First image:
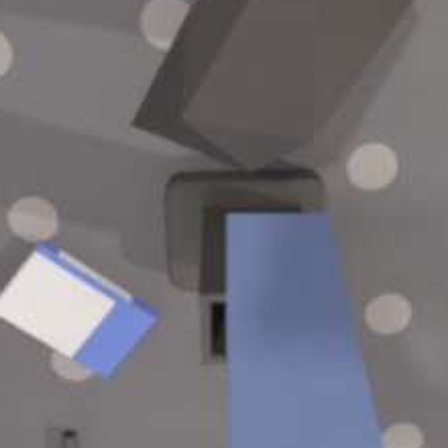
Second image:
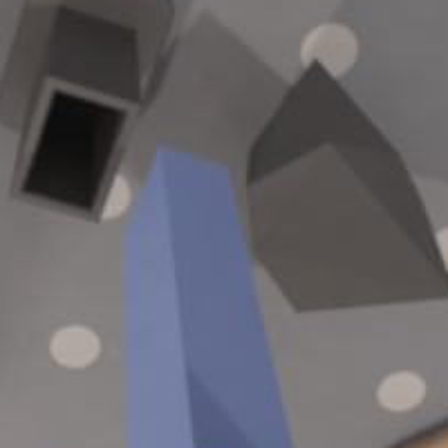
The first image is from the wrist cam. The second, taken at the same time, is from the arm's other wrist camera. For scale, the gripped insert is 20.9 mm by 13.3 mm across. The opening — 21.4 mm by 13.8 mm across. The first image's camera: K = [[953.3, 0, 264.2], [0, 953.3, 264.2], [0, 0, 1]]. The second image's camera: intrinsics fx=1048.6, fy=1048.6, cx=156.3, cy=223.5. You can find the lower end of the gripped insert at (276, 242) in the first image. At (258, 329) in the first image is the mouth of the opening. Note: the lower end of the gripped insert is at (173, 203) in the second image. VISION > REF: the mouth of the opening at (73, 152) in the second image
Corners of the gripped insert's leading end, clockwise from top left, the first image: (226, 213), (327, 214), (324, 270), (226, 270)
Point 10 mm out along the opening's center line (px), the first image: (259, 353)
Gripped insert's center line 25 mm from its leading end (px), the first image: (283, 301)
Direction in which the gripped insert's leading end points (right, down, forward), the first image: [-0.04, -0.46, 0.89]
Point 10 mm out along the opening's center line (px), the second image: (72, 174)
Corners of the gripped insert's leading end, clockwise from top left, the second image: (160, 144), (226, 166), (185, 257), (122, 238)
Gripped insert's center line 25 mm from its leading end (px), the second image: (181, 267)
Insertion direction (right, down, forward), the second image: [-0.04, -0.46, 0.89]
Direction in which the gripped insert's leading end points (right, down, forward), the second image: [-0.04, -0.46, 0.89]
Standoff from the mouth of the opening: 0 mm
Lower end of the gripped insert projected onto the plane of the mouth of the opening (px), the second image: (173, 202)
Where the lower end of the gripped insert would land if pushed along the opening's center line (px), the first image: (276, 242)
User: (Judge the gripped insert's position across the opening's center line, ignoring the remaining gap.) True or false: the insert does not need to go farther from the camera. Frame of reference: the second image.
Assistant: True
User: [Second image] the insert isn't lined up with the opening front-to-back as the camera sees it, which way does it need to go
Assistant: forward, toward the camera
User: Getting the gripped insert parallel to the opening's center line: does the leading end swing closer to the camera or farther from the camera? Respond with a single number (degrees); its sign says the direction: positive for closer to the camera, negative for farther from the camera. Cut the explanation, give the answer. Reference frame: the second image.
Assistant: -0.1
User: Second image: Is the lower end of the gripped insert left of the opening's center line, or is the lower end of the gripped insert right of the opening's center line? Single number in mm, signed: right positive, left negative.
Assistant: 19
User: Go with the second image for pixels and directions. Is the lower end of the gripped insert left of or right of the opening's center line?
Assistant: Right
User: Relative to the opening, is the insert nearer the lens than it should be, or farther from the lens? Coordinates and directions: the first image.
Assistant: Nearer
